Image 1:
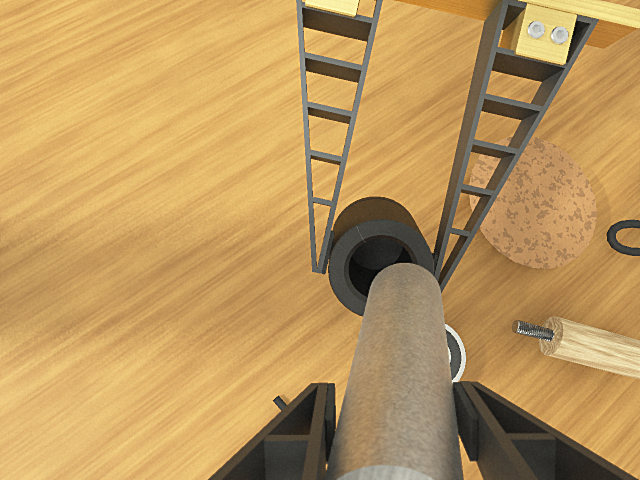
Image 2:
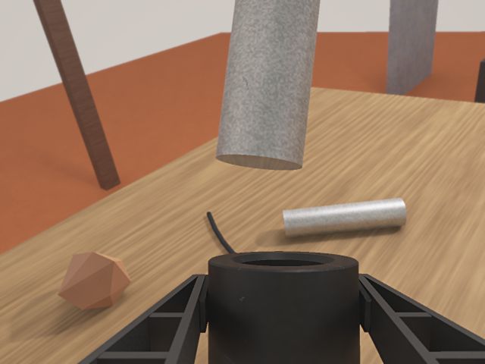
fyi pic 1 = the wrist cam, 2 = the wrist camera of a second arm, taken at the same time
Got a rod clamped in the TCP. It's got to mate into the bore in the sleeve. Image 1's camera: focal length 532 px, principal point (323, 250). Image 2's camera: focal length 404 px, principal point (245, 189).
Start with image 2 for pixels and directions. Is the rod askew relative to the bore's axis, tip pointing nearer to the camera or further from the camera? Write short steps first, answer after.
If it were straight, the rod would be seen about 96° from end-on
It's seen about 98° from end-on
Its tail end leans 98 - 96 = 2° further from the camera, so its tip points nearer to the camera
=> Nearer
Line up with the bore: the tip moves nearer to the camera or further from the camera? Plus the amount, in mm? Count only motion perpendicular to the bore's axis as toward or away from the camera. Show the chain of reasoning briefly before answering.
Image 2: tip at (258, 163), bore at (282, 258)
Image 1: tip at (404, 296), bore at (380, 271)
Let g be the gap along the axis, d the offset away from image 2's camera, and s the offset to the right in image 2
s ≈ -5.5 mm
In image 2 it looks 23.1 mm out along the axis: 0.99 g + 0.12 d = 23.1
In image 1 it looks 8.9 mm out along the axis: 0.32 g + 0.84 d - 0.44 s = 8.9
Solving: g = 23.5 mm, d = -1.2 mm
=> Further, 1.2 mm
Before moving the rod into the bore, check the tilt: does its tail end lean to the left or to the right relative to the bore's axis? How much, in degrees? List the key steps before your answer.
Tip at (258, 163)
30 mm back along its center line: (272, 45)
If it were straight, that would be at (257, 42)
The difference has a component of 14.4 px to the right
At about 4.01 px/mm, that's 14.4 / 4.01 = 3.6 mm
Its tail end leans asin(3.6 / 30) = 7° that way, so its tip points to the left
=> Right, 7°
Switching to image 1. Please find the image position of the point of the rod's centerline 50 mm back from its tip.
(399, 382)
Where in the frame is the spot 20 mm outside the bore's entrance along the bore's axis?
(385, 291)
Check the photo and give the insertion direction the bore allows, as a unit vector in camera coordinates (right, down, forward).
[0.04, -0.28, 0.96]
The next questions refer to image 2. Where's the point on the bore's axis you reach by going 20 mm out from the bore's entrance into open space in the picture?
(281, 177)
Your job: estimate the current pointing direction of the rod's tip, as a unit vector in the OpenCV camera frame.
[-0.12, 0.99, -0.08]
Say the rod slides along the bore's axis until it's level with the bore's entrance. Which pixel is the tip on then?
(259, 259)
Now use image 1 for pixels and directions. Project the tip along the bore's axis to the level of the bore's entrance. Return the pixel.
(397, 272)
